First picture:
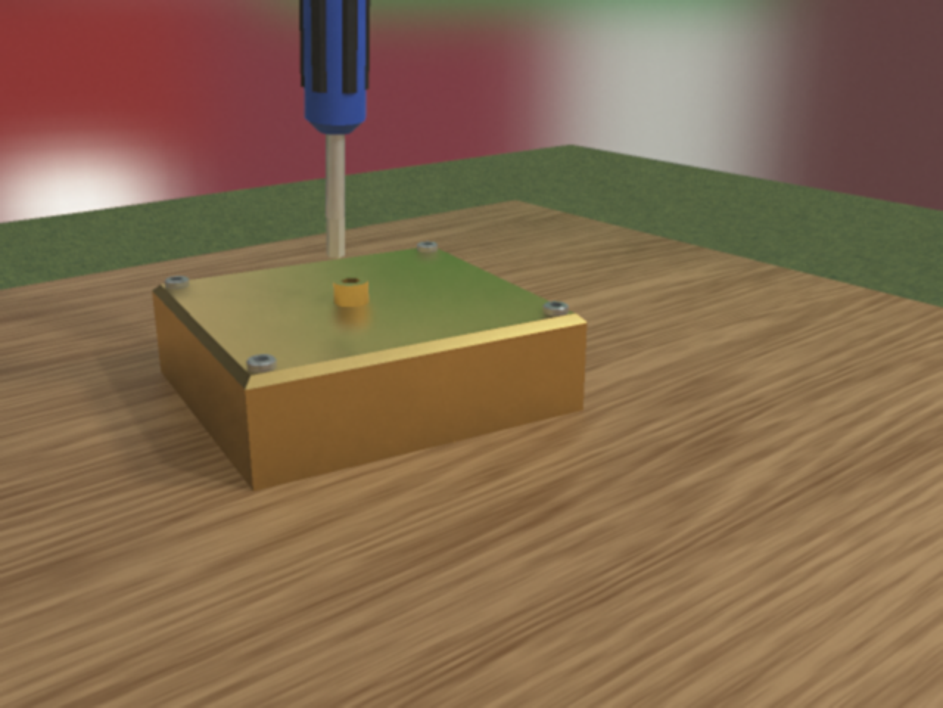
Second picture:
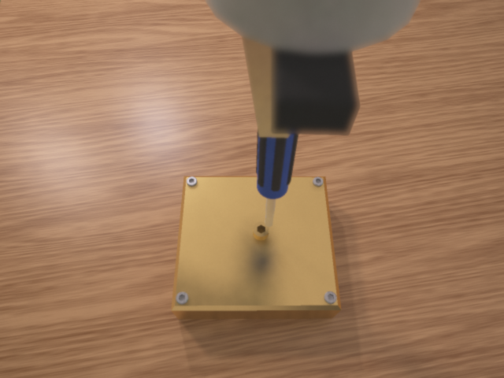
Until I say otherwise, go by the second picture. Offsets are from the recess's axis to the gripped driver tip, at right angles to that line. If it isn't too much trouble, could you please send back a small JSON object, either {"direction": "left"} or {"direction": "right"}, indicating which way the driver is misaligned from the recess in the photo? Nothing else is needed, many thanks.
{"direction": "right"}
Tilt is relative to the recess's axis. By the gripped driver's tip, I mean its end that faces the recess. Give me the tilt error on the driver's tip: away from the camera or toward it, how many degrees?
Toward the camera, 6°
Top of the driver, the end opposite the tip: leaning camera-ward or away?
Away
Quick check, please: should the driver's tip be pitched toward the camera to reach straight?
No
